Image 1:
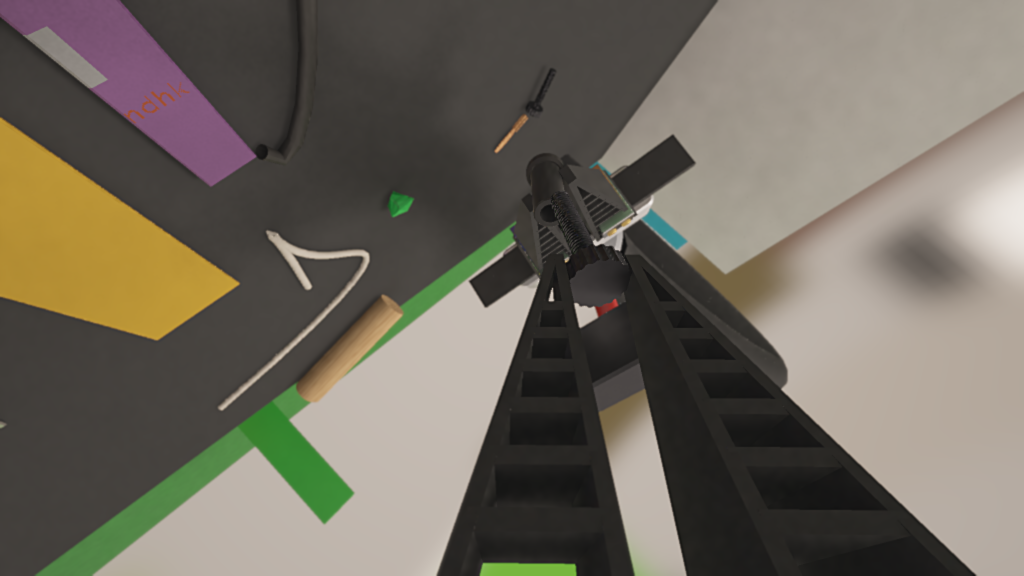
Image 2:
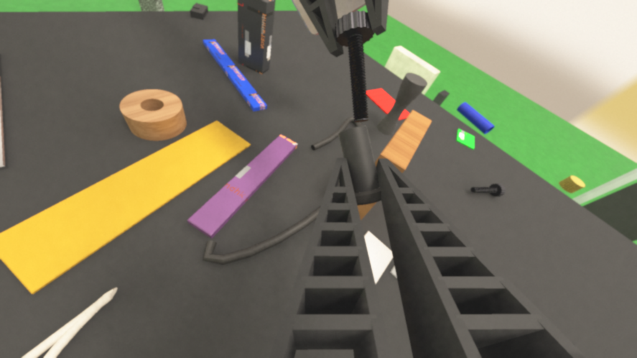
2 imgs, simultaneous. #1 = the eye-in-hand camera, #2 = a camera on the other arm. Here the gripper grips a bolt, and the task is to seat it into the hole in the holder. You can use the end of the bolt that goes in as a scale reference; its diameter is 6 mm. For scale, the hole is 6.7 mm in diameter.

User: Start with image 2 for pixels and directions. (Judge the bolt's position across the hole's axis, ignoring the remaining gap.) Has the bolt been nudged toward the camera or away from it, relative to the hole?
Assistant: Away from it

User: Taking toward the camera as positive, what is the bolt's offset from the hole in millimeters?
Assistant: -5.8 mm

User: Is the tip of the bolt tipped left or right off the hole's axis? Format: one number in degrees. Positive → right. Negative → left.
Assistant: -8

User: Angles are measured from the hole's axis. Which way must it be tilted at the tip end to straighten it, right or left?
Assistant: right
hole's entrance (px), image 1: (550, 213)
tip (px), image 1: (559, 199)
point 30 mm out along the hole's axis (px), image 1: (560, 281)
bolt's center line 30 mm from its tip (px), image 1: (590, 265)
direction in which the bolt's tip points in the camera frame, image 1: [-0.13, -0.68, 0.72]
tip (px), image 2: (361, 121)
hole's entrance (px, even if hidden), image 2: (352, 129)
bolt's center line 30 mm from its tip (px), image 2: (355, 41)
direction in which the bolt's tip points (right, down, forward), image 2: [0.09, 0.99, 0.09]
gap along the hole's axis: 2.9 mm
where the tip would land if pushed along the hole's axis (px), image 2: (362, 128)
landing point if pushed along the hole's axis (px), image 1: (558, 194)
